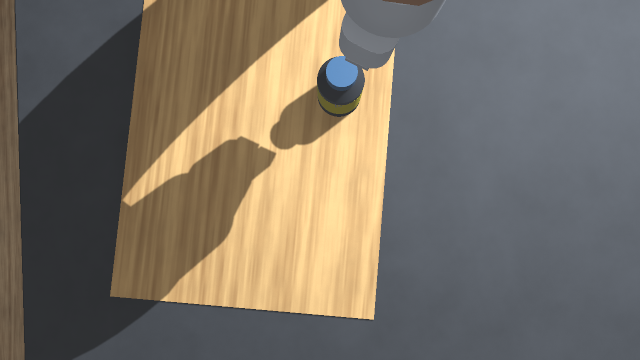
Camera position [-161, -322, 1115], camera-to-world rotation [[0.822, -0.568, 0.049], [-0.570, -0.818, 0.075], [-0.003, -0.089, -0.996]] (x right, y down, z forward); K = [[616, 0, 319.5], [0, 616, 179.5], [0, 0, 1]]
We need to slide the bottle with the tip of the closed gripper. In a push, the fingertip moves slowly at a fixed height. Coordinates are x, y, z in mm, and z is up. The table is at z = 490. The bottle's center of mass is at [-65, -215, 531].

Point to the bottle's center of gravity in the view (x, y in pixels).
[340, 86]

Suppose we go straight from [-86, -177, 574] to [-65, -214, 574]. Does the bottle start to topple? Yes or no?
Yes
